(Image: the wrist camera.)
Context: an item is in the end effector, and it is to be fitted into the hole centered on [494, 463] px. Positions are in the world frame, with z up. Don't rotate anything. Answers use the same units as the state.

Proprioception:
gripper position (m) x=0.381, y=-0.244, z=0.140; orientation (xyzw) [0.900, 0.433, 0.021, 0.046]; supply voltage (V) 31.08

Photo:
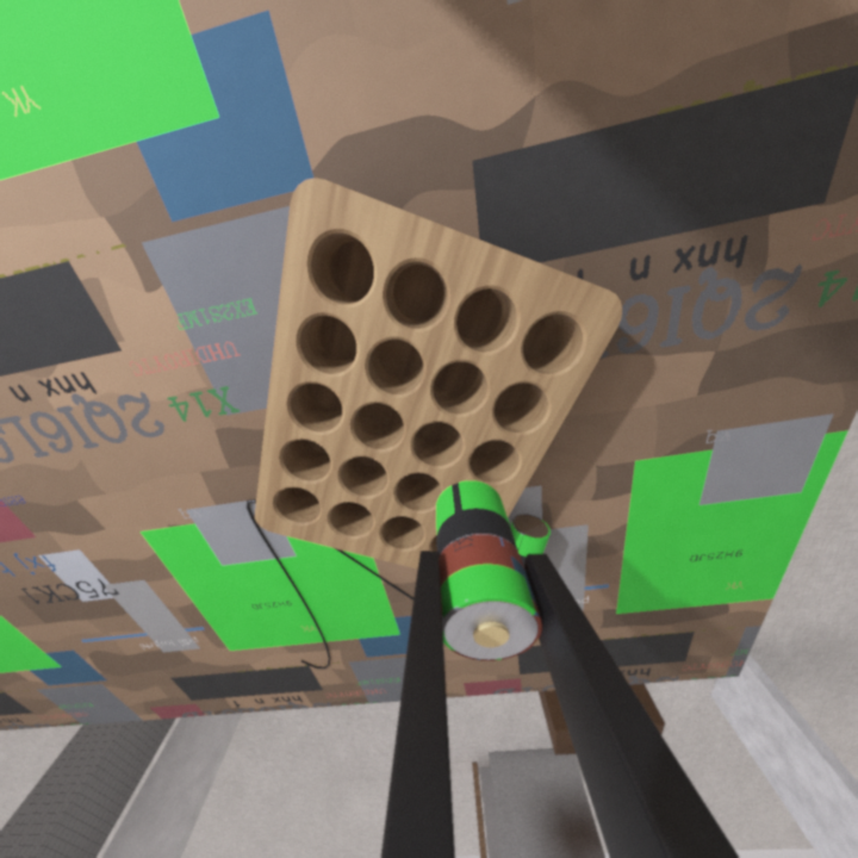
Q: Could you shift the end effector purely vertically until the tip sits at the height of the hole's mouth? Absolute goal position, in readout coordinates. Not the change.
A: x=0.381, y=-0.244, z=0.088
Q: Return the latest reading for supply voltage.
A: 31.08 V
